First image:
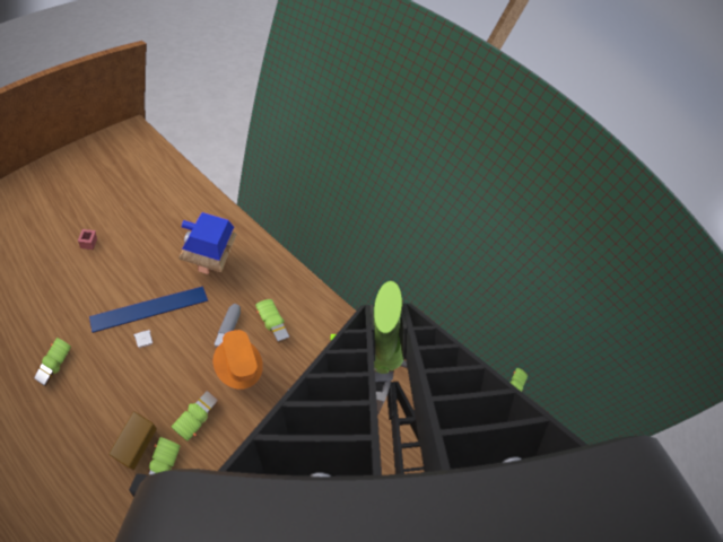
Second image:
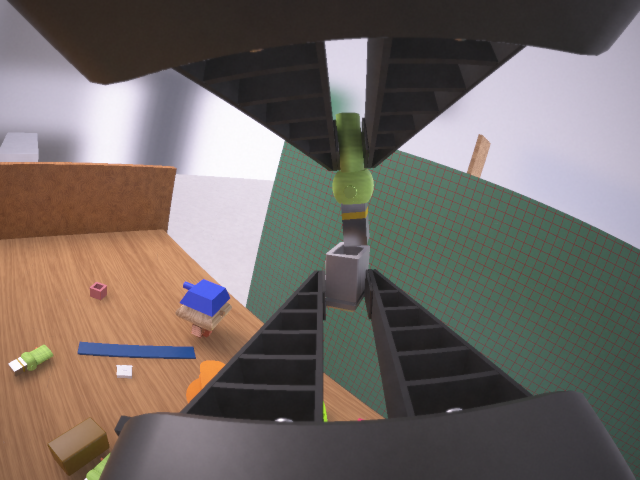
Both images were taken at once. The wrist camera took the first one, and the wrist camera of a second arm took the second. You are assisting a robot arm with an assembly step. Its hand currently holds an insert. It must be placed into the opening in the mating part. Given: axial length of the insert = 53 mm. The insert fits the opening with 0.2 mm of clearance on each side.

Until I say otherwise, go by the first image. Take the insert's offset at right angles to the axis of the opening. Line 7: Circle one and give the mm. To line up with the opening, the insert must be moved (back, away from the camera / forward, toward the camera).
Forward, toward the camera, 5 mm

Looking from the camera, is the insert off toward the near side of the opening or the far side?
Far side

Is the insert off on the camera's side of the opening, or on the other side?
the other side

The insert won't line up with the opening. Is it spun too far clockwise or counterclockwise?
It's spun 9° too far counterclockwise.

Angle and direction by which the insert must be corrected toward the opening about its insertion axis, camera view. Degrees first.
9° clockwise

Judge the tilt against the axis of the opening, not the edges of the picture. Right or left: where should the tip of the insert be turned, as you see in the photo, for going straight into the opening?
left

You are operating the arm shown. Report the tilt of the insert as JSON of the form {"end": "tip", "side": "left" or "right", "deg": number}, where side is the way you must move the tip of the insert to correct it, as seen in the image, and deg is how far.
{"end": "tip", "side": "left", "deg": 7}

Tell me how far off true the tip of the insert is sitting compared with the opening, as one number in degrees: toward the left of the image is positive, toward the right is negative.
-7°

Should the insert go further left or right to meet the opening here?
left

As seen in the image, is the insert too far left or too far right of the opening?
Too far right

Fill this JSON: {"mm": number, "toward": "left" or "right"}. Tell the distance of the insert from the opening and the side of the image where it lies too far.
{"mm": 2, "toward": "right"}
